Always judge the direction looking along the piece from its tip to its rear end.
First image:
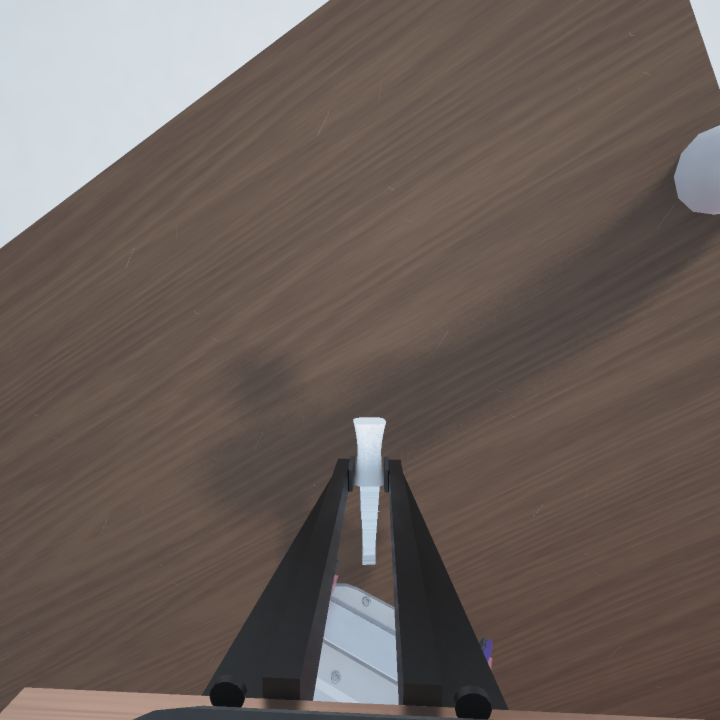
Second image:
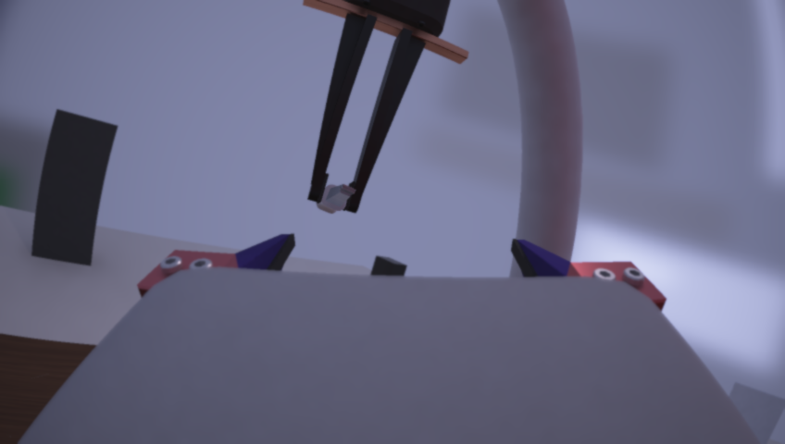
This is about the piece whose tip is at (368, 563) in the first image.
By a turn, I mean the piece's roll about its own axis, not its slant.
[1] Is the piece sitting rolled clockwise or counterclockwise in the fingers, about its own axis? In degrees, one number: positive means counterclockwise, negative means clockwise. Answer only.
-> -7
